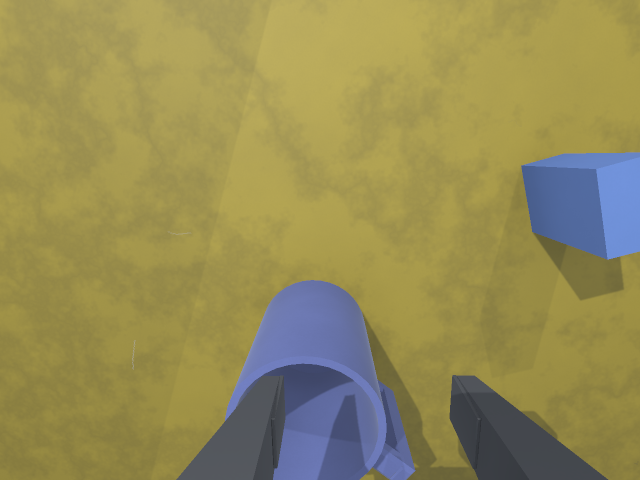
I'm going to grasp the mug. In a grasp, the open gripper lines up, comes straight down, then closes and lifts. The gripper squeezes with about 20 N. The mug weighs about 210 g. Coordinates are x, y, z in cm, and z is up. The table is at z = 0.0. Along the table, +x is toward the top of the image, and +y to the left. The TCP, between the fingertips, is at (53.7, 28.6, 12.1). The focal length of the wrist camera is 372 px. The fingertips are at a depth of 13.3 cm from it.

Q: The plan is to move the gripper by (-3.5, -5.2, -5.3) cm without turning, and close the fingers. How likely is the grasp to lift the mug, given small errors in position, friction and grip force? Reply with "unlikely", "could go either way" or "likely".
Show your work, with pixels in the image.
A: Open fingertips: (397, 393) and (513, 393)
Their height above the table: 6.8 cm
Way in: a finger hits the mug at (386, 428).
Answer: unlikely

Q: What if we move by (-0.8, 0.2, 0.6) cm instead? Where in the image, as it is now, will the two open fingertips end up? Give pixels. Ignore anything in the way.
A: (278, 427) and (449, 427)

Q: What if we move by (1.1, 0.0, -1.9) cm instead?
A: (289, 343) and (437, 343)

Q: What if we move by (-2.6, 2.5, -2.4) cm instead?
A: (235, 414) and (370, 414)

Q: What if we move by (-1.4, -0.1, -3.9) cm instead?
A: (296, 369) and (422, 369)

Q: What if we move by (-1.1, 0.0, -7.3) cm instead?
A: (299, 331) and (406, 331)

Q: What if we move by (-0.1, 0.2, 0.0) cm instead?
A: (279, 400) and (445, 399)

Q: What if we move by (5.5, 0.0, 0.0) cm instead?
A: (281, 247) and (463, 245)
